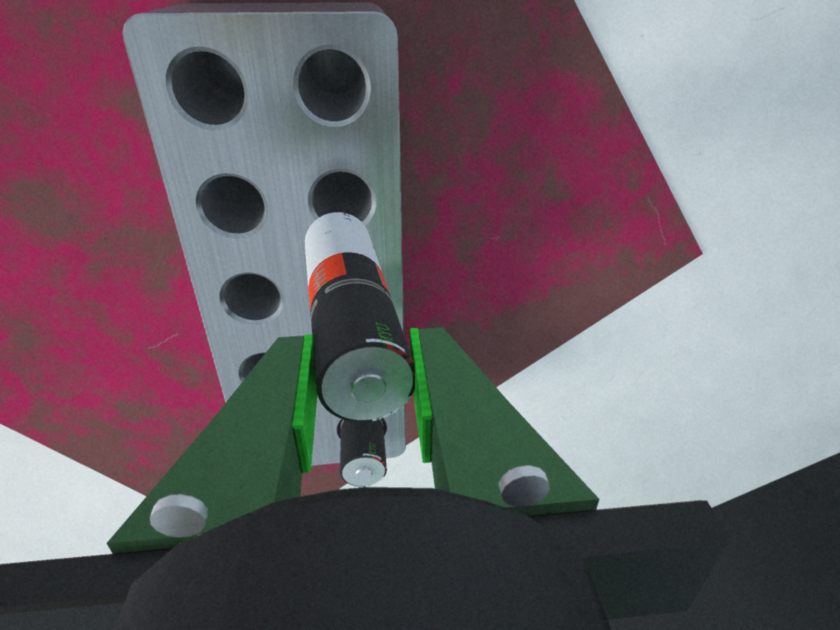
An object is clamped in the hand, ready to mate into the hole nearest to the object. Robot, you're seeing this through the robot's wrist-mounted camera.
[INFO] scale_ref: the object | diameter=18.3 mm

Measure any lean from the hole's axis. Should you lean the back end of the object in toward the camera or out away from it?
away

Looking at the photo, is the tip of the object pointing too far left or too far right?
It's pointing too far left.

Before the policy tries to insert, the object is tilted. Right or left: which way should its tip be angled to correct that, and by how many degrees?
Right, 5 degrees

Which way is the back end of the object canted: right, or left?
It's canted right.

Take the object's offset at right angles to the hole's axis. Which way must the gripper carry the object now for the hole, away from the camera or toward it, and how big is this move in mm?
Toward the camera, 3.3 mm.

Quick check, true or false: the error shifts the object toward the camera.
False

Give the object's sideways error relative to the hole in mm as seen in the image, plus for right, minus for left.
-1.2 mm

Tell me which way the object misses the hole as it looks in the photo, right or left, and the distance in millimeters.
Left, 1.2 millimeters
